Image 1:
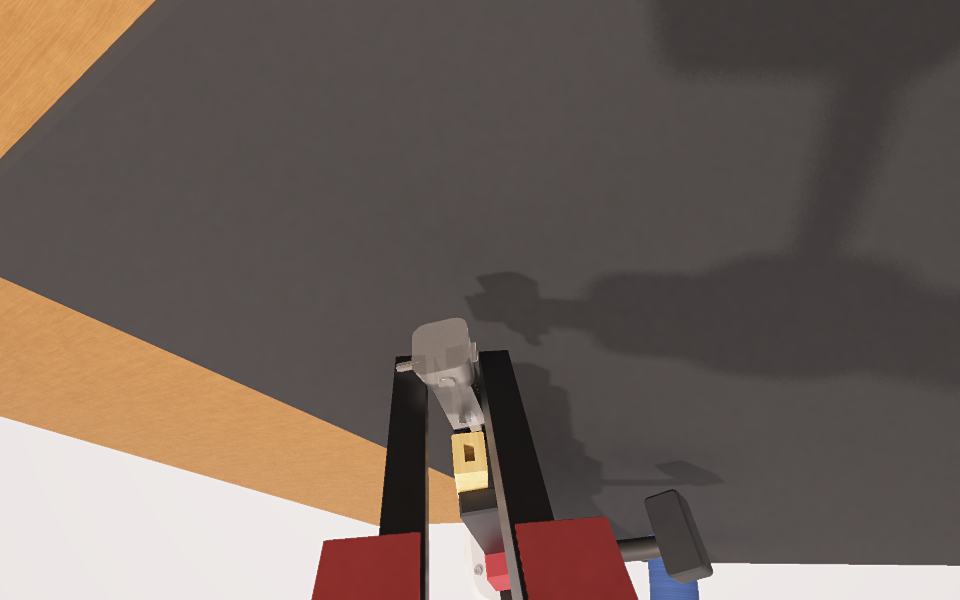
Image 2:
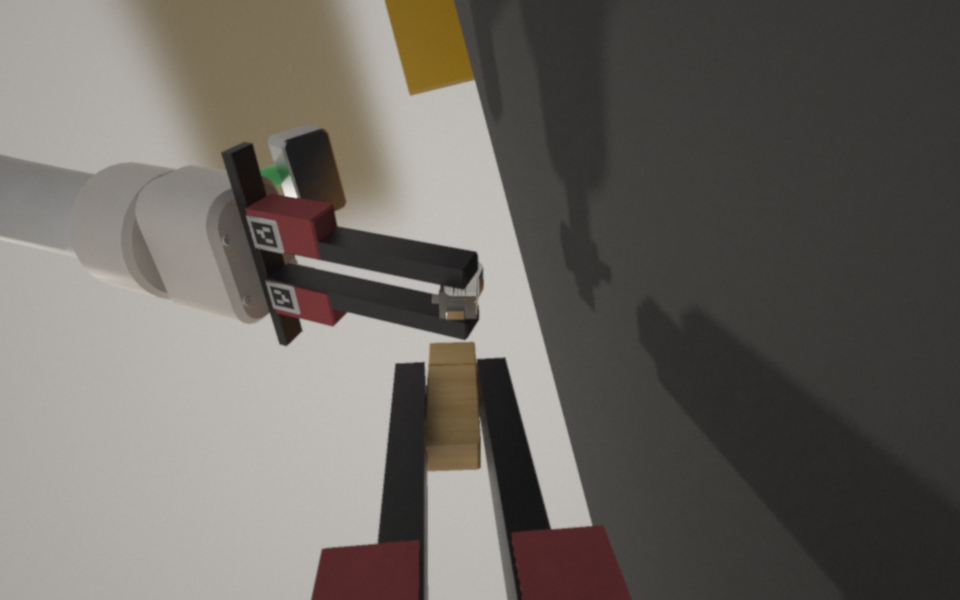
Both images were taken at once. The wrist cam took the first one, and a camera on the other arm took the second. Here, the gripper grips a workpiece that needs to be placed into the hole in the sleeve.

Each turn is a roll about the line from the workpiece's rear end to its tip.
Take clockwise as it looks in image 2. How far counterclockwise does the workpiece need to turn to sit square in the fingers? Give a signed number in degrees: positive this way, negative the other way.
-1
